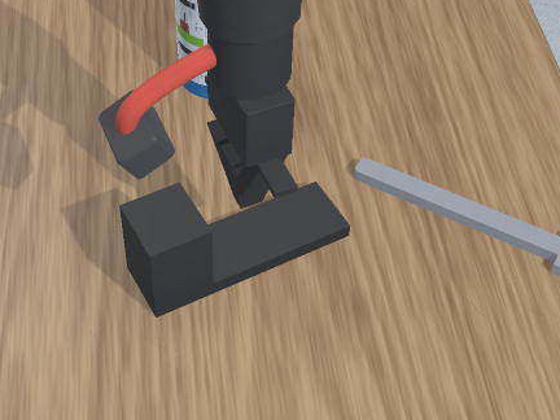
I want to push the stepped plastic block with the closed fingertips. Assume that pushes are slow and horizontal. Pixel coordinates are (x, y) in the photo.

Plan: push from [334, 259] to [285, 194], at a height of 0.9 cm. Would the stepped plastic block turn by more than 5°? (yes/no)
yes
